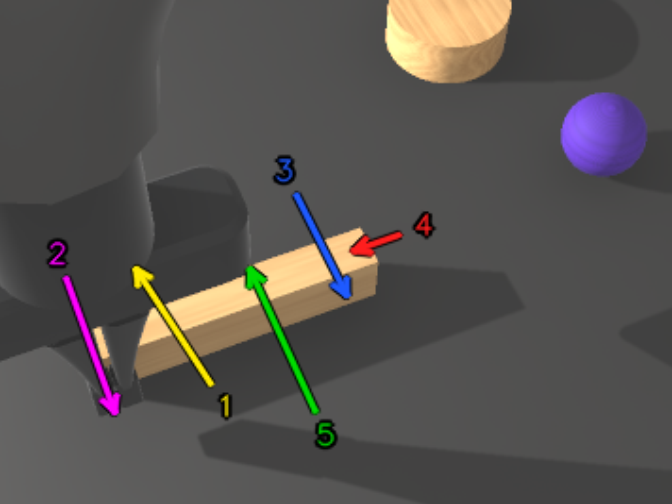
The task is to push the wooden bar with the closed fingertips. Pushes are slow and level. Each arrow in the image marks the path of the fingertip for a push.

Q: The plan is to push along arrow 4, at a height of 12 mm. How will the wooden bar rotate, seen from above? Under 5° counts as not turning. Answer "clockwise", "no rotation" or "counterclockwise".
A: no rotation
